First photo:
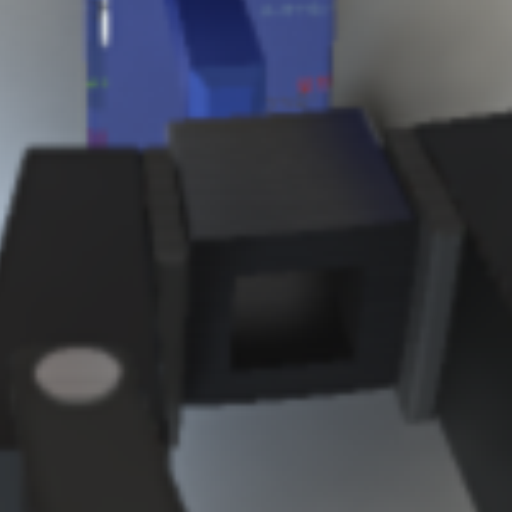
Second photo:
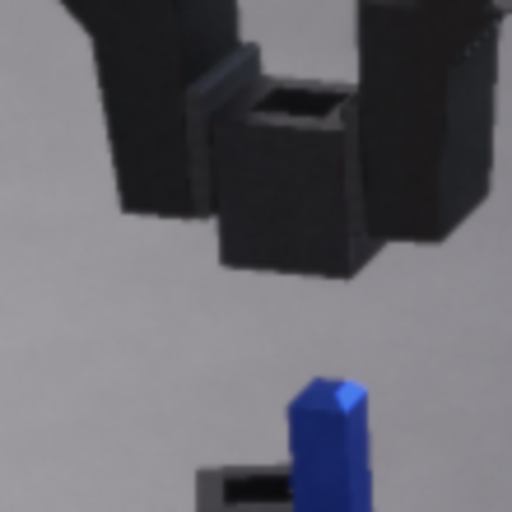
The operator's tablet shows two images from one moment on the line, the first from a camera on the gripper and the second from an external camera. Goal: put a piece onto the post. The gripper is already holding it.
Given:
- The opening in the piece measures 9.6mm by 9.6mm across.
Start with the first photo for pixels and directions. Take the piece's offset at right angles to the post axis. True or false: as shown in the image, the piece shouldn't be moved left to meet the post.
False

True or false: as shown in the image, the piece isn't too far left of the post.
True

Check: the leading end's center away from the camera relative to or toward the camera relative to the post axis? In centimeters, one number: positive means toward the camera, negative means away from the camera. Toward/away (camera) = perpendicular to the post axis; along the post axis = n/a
0.01

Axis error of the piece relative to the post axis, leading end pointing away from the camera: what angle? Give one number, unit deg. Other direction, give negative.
0.0

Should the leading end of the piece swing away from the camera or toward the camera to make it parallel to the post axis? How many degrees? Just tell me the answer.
0.0°

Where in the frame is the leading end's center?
(263, 194)

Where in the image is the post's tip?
(229, 106)

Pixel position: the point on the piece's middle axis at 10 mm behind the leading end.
(280, 257)

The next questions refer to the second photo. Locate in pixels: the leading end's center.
(309, 251)

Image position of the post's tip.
(325, 385)

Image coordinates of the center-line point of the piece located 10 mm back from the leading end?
(304, 171)

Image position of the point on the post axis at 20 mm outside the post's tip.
(316, 231)

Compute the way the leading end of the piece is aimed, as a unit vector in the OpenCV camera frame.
[-0.02, 0.86, 0.51]

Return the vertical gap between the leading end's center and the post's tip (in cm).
1.75 cm

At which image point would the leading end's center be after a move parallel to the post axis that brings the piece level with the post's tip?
(318, 385)

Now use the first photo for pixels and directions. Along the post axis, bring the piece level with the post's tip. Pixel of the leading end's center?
(238, 103)

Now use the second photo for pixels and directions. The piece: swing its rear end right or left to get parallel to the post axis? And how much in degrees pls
0.0°
